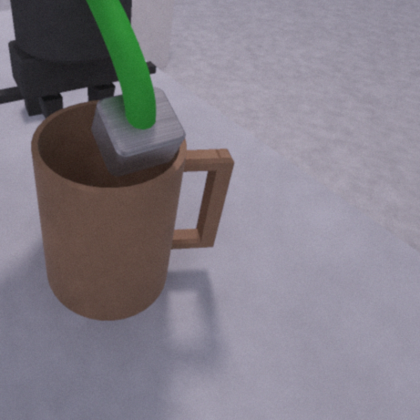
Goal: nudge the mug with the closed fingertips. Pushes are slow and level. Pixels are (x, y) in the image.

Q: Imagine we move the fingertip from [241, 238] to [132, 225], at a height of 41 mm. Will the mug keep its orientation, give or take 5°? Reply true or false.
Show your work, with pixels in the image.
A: In the image, it goes mostly left.
The center of mass is at [117, 217]. Projected to the push's height, it's at [117, 222].
The push's line passes through the center of mass.
Pushing left, through the center of mass, slides it with almost no turn.
Answer: true
